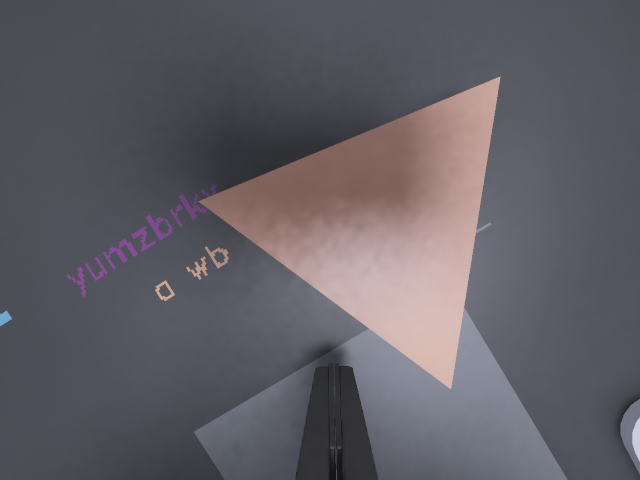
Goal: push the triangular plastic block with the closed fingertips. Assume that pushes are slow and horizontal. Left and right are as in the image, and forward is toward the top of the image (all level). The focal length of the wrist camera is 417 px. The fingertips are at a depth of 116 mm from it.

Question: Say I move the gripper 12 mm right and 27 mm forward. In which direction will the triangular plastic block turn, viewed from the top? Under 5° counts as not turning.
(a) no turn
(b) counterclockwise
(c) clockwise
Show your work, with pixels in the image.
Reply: The push goes from (334, 379) to (376, 284).
In the image, it goes mostly up.
The center of mass is at (375, 223).
The push's line passes right of the center of mass.
Pushing up, right of the center of mass, turns it counterclockwise.
Answer: b
